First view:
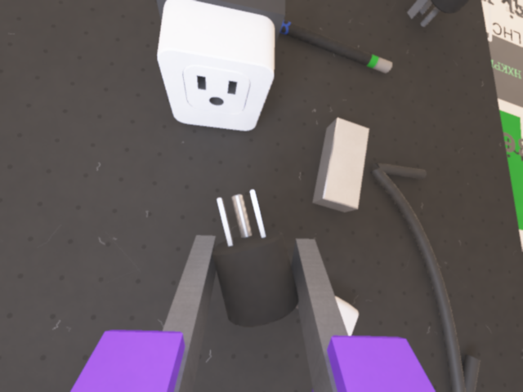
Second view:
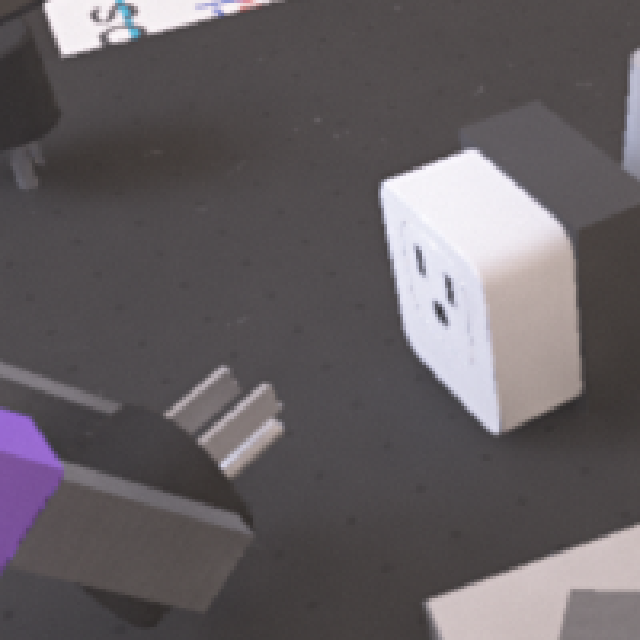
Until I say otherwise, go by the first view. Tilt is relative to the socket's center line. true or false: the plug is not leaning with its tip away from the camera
true
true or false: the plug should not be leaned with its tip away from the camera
false
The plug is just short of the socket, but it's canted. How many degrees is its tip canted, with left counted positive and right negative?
+17°
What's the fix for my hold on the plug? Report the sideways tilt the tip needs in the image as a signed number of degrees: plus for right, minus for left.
17°
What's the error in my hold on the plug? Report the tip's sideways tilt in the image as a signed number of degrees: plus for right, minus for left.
-17°
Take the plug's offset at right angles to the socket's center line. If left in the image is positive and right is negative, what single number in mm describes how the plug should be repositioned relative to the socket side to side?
+11 mm
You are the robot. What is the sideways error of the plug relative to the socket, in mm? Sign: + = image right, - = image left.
+11 mm
